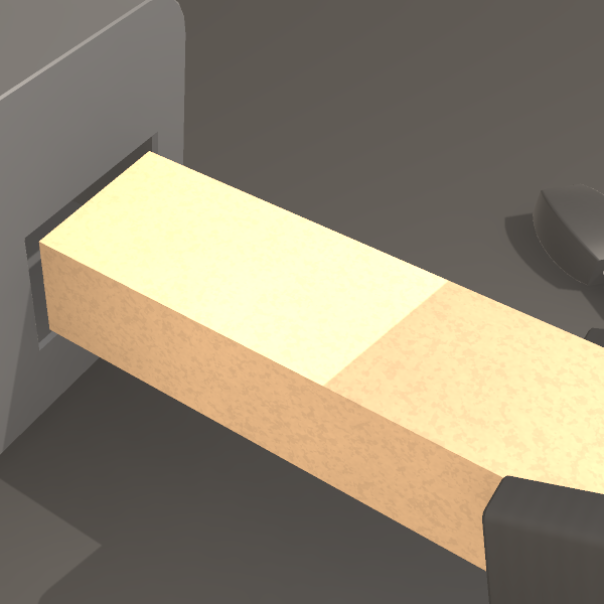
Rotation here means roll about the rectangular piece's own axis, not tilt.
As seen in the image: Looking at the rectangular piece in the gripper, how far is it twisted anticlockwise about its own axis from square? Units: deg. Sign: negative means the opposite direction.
10.6

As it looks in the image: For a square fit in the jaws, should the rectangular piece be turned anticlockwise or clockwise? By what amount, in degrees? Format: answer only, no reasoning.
Clockwise, 10.6°
